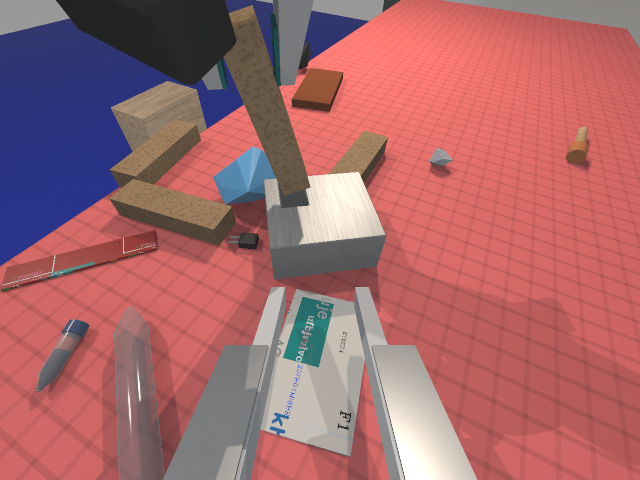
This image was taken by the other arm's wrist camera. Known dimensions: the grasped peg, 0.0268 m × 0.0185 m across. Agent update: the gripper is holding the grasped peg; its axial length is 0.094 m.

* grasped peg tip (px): (294, 179)
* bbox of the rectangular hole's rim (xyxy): [278, 181, 308, 207]
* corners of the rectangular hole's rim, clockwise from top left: (278, 183), (303, 181), (308, 204), (281, 207)
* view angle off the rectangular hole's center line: 49.3 degrees
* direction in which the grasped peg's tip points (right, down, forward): [0.22, 0.61, 0.76]
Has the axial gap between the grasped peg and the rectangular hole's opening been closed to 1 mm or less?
no
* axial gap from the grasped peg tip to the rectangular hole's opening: 19.1 mm
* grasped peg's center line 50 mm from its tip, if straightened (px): (292, 107)
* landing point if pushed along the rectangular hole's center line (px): (295, 200)
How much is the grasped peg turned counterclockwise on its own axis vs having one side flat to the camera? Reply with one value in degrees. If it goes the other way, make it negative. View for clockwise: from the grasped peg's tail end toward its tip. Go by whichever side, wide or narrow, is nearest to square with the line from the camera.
-4.9
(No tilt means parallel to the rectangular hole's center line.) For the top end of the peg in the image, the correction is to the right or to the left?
right
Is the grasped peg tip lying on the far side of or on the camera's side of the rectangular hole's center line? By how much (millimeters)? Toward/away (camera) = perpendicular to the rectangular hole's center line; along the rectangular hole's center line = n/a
camera's side, 7.3 mm
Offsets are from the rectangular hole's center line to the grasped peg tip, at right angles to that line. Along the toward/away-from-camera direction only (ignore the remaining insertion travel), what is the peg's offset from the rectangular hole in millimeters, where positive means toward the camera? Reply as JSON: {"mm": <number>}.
{"mm": 7.3}
